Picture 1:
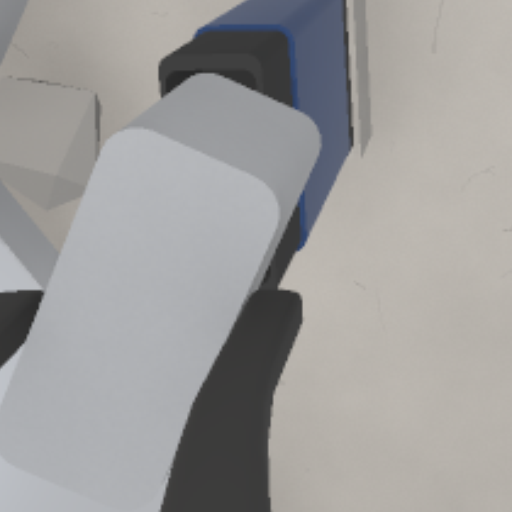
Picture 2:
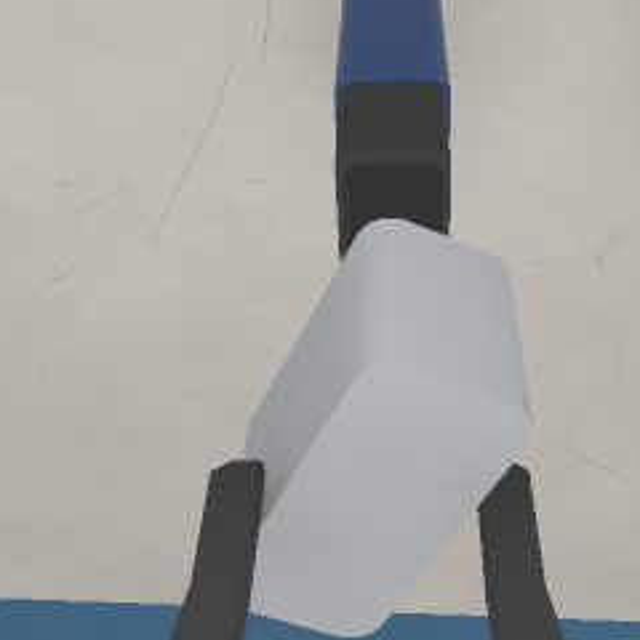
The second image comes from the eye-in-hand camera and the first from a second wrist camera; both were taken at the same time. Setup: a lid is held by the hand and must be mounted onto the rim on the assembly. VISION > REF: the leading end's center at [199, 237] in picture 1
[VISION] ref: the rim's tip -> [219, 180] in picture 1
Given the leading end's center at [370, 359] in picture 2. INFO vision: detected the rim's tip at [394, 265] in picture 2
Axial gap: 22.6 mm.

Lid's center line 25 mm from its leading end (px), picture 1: [138, 317]
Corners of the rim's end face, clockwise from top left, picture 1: [156, 55], [260, 53], [278, 299], [180, 299]
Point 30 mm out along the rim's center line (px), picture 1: [159, 252]
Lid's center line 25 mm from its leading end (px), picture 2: [368, 499]
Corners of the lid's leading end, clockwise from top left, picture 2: [372, 206], [523, 264], [369, 483], [238, 441]
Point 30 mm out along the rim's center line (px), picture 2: [395, 400]
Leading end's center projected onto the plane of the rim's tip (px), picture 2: [372, 262]
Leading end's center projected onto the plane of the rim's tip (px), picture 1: [239, 184]

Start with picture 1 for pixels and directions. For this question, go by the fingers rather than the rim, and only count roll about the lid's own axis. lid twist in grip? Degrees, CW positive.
+26°

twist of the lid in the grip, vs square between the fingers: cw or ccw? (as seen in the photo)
cw

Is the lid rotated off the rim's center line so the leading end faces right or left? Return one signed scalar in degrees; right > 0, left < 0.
0

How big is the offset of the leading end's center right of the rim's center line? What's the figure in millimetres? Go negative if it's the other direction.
3.5

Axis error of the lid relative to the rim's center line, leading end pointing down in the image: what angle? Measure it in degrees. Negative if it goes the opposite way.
0

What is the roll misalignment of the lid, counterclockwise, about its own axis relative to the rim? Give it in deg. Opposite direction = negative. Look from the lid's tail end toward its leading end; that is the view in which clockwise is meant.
-26

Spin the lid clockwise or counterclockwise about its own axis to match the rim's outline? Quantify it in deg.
Counterclockwise, 26 deg

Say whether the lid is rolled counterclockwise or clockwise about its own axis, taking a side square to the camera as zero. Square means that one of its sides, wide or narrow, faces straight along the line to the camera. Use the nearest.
Counterclockwise

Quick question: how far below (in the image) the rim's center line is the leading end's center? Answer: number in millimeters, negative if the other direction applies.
0.7

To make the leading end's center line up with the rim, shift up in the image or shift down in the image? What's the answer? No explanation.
Up
